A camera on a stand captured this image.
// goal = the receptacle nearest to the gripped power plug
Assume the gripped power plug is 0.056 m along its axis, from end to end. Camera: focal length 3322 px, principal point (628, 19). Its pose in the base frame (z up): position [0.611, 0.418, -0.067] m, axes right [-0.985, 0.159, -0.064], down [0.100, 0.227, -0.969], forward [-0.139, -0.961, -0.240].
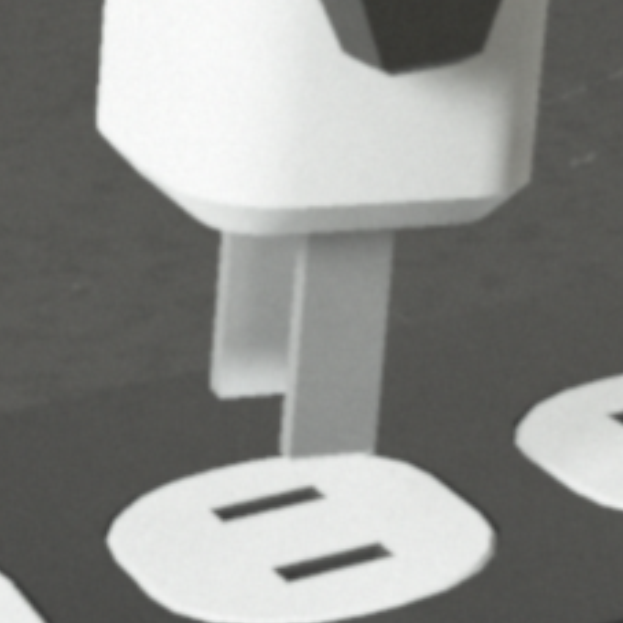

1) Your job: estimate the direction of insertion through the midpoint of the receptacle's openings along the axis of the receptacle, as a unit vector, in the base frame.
[0.00, 0.00, -1.00]
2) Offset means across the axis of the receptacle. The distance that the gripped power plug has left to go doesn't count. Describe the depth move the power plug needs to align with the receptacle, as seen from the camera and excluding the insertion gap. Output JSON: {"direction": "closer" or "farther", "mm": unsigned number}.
{"direction": "closer", "mm": 0.8}
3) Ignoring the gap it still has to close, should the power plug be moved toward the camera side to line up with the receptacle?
Yes
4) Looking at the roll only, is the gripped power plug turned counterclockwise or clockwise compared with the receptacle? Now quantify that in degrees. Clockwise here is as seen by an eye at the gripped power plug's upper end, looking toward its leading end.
counterclockwise, 2 deg
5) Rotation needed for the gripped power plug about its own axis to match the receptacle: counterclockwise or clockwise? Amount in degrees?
clockwise, 2 deg
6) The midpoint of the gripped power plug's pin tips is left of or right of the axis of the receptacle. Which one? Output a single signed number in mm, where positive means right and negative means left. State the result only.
0.0
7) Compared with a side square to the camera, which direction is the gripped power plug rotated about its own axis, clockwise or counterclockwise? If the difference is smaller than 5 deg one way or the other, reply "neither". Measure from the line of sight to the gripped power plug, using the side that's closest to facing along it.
counterclockwise
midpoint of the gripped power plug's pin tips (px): (290, 423)
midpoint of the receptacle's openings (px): (300, 532)
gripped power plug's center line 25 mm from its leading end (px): (319, 77)
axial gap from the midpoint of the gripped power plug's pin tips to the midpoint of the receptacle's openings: 7.7 mm
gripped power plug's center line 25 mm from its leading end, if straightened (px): (257, 77)
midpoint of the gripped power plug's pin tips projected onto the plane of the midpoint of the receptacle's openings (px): (300, 527)
